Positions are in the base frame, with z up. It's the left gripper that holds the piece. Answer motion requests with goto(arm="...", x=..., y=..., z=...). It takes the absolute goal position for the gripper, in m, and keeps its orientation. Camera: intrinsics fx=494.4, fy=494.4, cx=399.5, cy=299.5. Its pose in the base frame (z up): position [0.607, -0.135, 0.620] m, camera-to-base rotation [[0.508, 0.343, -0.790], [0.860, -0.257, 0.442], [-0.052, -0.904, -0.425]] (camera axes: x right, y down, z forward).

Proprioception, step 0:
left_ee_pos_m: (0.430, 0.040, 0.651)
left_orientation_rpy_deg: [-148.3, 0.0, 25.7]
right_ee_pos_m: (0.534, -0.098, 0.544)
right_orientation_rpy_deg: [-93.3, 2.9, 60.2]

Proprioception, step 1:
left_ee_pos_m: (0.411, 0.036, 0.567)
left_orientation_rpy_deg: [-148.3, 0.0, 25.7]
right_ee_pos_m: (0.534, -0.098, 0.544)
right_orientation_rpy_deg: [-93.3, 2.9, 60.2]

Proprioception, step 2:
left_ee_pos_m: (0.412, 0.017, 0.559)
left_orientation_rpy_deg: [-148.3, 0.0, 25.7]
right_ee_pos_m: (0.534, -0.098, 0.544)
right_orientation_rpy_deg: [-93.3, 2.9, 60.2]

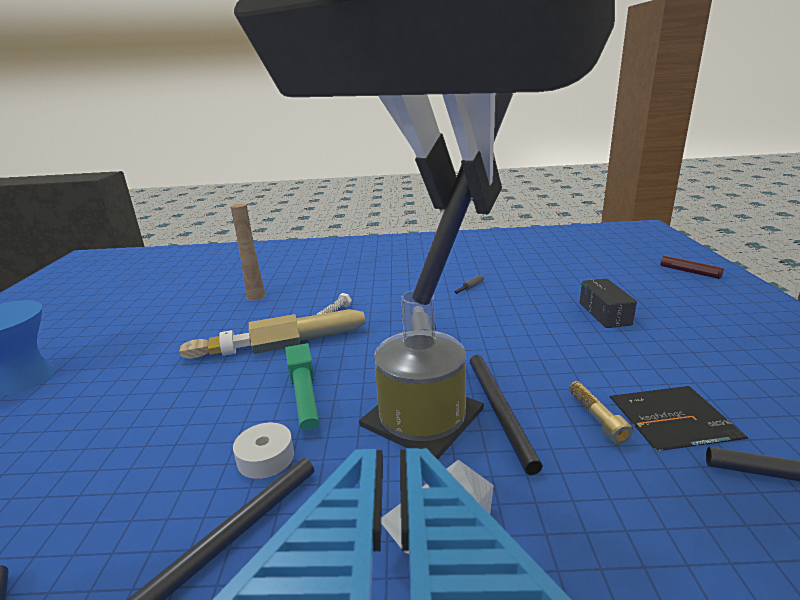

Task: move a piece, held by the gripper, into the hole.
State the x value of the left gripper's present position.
0.412 m
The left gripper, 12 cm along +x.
goto(arm="left", x=0.532, y=0.017, z=0.559)
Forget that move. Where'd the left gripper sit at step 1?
(0.411, 0.036, 0.567)
